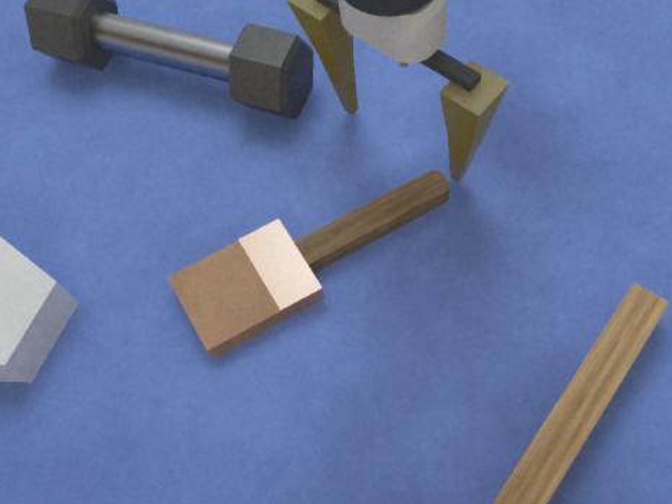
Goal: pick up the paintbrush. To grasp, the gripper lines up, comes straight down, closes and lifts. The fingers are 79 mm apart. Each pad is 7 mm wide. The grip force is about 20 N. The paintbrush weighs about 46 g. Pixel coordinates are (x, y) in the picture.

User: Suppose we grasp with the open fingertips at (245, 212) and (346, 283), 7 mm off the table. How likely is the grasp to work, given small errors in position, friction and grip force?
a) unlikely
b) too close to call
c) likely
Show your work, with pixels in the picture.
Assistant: Way in: clear.
The fingers overlap it by 6 mm from their tips.
Width at the pads: 39 mm
Once gripped, the pads press on it about 20° from head-on.
Weight: about 46 g
Center of mass: (294, 262), 10 mm horizontally from the middle of where it's gripped
The pads can hold that.
Answer: c
